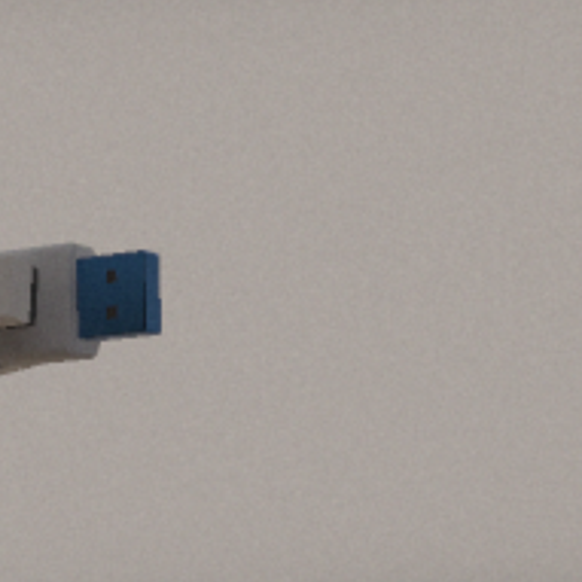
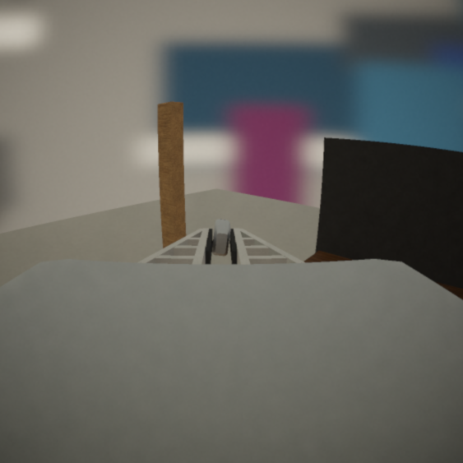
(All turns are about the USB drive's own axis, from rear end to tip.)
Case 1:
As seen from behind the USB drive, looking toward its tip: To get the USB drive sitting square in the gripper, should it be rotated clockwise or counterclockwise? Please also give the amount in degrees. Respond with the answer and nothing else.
counterclockwise, 7°
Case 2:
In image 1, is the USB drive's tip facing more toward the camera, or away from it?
toward
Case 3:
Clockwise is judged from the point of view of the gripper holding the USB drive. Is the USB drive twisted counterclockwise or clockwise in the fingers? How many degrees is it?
clockwise, 7°
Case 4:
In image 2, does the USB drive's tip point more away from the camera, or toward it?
away
